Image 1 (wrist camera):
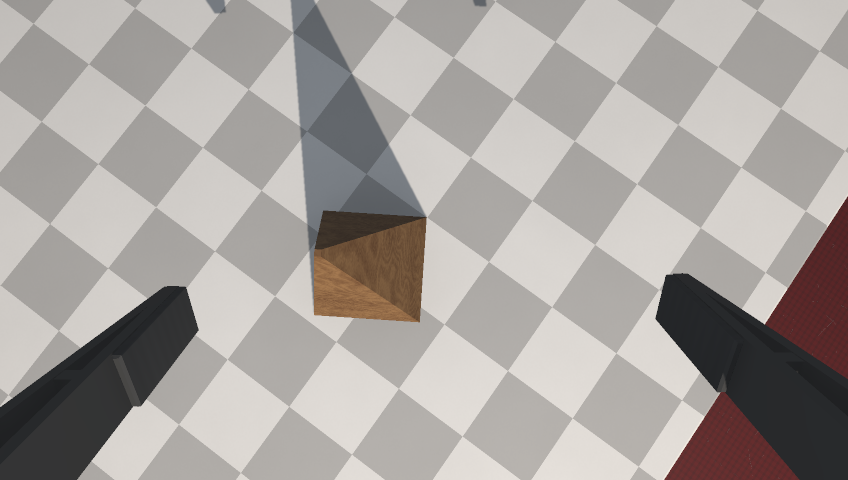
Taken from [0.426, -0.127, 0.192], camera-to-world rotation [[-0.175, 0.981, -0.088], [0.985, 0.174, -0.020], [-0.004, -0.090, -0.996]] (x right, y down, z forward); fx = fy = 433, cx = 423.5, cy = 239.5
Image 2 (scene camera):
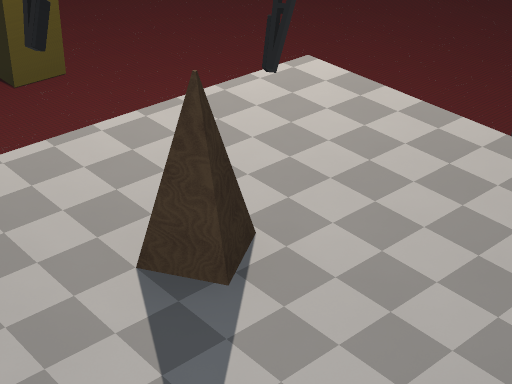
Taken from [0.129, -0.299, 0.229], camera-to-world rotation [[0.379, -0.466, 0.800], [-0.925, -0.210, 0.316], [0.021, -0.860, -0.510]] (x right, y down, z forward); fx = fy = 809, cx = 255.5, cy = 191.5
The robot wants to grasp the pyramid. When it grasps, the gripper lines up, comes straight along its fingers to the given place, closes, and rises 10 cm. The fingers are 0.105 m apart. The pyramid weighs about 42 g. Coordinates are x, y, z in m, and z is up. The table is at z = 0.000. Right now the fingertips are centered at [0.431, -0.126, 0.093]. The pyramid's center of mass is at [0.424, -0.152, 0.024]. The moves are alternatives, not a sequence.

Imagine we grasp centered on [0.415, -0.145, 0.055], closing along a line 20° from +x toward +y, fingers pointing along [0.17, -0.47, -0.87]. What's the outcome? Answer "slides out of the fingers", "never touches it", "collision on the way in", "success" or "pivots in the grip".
success

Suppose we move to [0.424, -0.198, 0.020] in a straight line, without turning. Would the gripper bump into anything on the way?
Yes.

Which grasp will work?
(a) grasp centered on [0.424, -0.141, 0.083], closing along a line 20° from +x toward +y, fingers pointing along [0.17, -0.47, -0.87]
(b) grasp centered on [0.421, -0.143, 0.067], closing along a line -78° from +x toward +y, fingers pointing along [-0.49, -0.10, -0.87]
(b)

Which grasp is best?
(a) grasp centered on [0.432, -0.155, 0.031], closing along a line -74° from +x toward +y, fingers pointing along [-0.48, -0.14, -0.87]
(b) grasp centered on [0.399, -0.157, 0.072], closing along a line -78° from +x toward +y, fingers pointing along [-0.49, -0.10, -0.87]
(a)

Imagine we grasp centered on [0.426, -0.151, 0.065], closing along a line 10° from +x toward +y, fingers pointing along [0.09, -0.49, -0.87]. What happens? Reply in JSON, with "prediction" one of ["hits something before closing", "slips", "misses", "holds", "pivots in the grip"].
{"prediction": "holds"}

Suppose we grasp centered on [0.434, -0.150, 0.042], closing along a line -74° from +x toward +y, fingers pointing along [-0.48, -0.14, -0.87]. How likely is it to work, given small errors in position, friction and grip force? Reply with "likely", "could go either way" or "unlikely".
likely

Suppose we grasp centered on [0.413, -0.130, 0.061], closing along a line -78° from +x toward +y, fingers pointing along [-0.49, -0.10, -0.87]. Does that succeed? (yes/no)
yes
